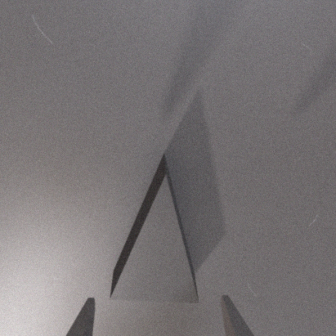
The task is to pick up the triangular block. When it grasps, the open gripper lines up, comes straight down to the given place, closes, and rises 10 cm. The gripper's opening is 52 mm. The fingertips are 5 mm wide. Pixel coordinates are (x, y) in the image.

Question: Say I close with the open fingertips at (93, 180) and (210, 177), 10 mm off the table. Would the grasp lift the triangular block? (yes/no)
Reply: yes
